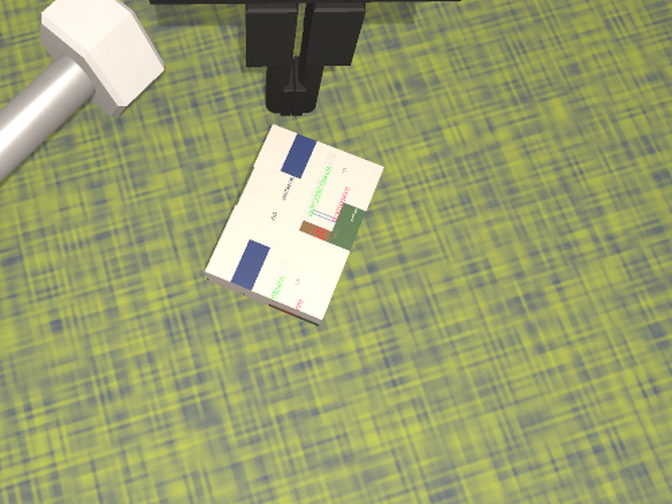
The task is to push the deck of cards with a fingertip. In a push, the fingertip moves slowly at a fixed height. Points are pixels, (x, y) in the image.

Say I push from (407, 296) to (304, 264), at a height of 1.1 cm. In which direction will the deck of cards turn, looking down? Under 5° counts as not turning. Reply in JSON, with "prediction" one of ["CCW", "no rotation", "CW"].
{"prediction": "CW"}
